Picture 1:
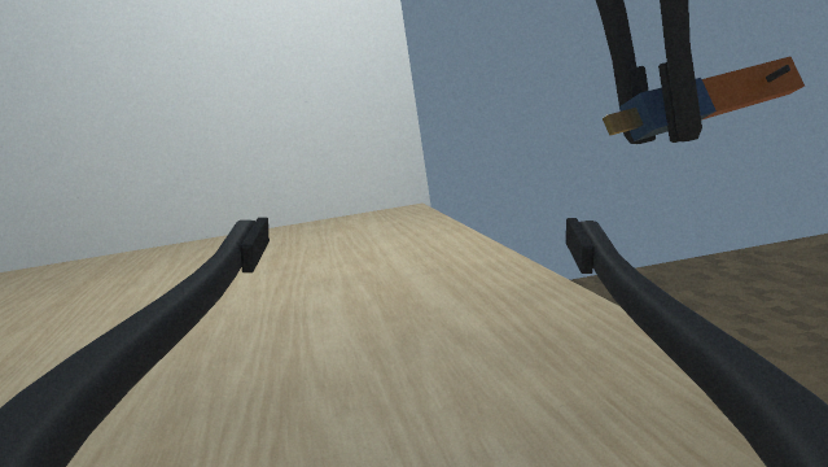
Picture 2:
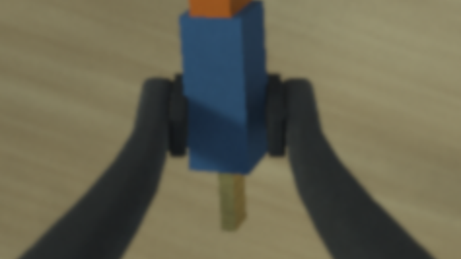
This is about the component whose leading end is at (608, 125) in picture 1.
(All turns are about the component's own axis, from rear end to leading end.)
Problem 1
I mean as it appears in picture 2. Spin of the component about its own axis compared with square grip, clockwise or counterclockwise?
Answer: Clockwise
